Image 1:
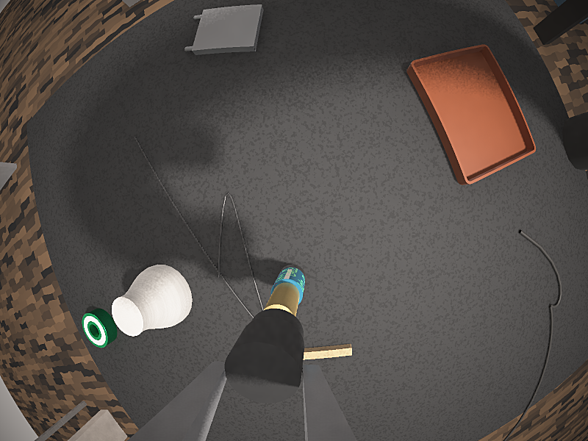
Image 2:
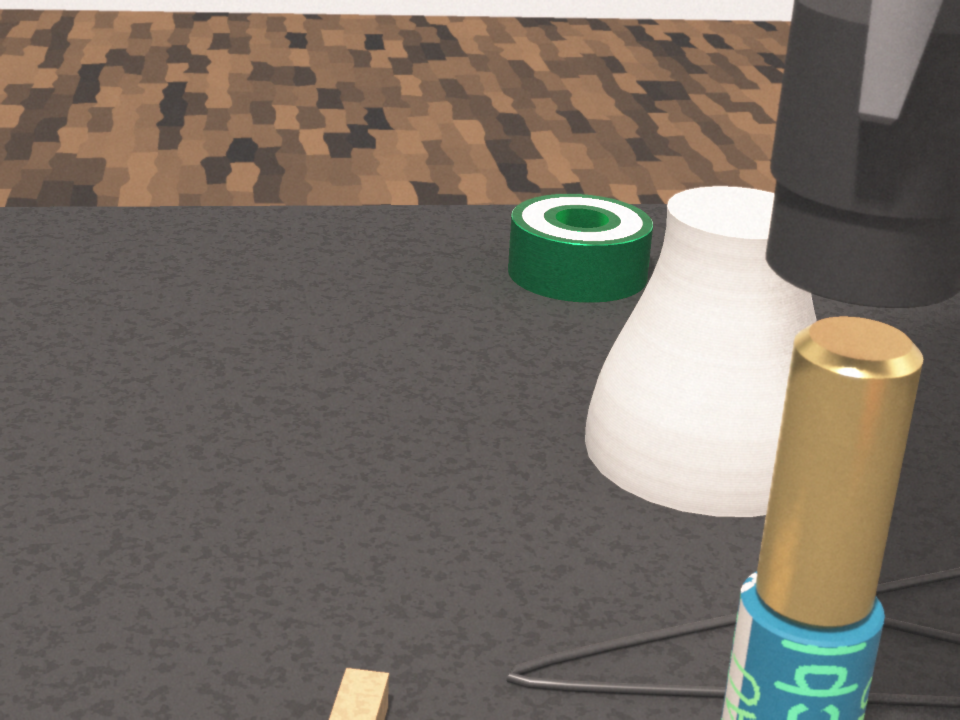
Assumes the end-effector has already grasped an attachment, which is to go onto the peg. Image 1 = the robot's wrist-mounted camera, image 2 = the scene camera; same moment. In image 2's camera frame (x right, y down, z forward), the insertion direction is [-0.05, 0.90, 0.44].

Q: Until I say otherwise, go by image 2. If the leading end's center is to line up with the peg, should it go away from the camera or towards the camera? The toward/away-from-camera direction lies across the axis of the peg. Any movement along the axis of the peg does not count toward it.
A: away
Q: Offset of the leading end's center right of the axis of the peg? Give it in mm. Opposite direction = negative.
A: -1.4
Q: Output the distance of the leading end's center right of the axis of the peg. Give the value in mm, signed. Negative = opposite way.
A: -1.4
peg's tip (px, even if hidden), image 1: (276, 321)
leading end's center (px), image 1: (276, 333)
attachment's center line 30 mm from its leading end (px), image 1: (266, 362)
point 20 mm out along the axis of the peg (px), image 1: (271, 337)
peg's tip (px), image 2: (860, 337)
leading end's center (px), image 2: (862, 268)
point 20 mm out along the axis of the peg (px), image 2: (882, 216)
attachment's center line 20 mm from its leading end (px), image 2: (885, 141)
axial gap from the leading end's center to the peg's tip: 11.9 mm
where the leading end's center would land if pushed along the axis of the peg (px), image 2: (850, 339)
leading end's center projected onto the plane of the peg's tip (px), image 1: (279, 323)
